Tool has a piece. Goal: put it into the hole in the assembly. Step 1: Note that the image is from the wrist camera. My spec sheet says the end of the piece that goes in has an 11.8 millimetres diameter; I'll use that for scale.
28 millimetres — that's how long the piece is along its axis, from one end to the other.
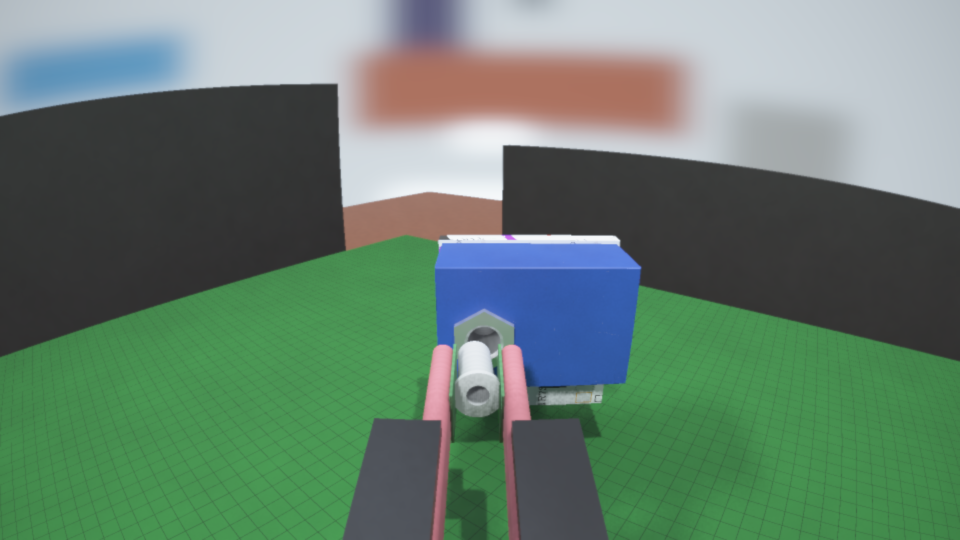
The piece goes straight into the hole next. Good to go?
No. Tilt the piece's rear end 3° to the left and 3° away from the viewer, pivoting on its tip. Move the piece 4 mm to the right and 7 mm away from the viewer. Then slide it straight in.
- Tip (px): (474, 356)
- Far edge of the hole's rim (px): (484, 357)
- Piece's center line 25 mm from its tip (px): (477, 390)
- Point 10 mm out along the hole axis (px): (484, 354)
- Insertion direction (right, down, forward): [0.00, -0.31, 0.95]
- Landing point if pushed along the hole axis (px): (474, 328)
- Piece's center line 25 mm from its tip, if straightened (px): (473, 393)
